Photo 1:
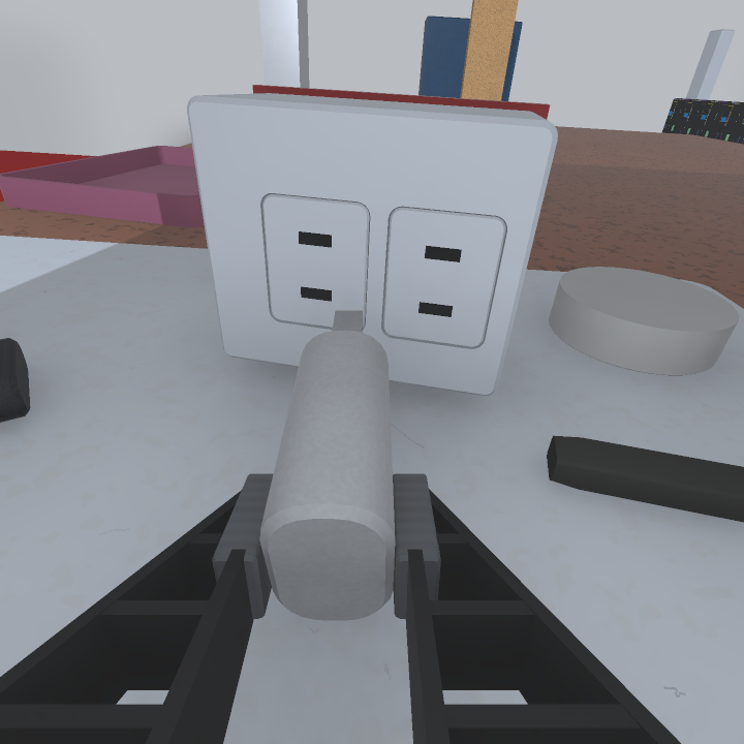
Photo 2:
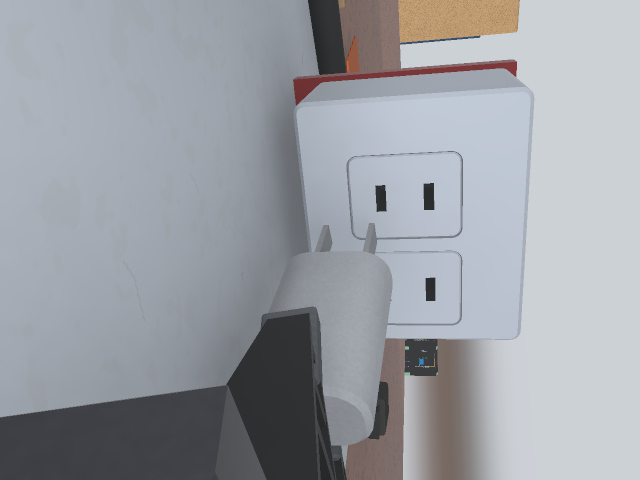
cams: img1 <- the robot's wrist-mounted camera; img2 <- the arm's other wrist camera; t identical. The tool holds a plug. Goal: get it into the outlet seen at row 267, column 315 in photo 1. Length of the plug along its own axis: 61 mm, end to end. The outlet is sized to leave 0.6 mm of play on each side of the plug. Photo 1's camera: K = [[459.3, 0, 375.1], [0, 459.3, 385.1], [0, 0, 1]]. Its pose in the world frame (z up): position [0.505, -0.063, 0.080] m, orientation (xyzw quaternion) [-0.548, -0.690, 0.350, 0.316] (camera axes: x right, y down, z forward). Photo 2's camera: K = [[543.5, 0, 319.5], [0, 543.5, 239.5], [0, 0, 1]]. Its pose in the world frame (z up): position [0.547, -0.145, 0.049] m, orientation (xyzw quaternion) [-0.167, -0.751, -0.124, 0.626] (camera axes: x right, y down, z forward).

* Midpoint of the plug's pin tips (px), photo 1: (350, 336)
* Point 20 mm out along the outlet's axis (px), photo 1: (283, 301)
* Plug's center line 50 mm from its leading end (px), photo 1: (335, 506)
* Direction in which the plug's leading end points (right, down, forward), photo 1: [0.00, -0.60, 0.80]
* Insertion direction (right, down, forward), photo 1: [0.20, -0.54, 0.82]
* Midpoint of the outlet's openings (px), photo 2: (404, 197)
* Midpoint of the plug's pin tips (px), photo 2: (350, 232)
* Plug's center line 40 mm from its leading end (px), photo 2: (323, 337)
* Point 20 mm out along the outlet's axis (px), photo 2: (403, 226)
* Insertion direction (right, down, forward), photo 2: [0.16, -0.41, 0.90]
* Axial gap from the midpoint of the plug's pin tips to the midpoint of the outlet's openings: 2 mm
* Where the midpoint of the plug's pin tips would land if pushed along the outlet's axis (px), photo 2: (351, 229)
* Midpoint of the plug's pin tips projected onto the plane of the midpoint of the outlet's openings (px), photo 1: (352, 332)
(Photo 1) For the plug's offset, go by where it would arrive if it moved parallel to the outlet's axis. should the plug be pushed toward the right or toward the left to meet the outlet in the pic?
toward the left
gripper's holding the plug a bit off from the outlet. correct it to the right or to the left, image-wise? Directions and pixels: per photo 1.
to the left
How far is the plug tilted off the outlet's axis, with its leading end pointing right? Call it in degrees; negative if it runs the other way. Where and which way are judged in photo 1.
-11
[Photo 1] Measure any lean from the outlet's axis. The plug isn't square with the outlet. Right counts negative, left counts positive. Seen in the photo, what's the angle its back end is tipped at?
-11°
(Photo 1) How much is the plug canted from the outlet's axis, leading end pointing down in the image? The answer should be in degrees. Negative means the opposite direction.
-4
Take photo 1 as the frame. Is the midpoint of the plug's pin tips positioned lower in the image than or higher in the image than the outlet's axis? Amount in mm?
Lower, 16 mm
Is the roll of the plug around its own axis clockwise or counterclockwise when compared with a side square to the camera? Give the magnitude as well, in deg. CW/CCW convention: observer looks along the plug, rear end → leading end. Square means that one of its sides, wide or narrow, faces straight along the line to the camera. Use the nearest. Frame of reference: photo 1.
Counterclockwise, 6°
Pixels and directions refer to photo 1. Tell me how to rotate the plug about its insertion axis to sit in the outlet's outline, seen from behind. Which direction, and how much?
Clockwise, 3 degrees
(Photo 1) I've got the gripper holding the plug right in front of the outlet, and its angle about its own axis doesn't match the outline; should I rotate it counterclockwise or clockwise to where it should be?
Rotate it 3° clockwise.
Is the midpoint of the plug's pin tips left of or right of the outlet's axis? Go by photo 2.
Left
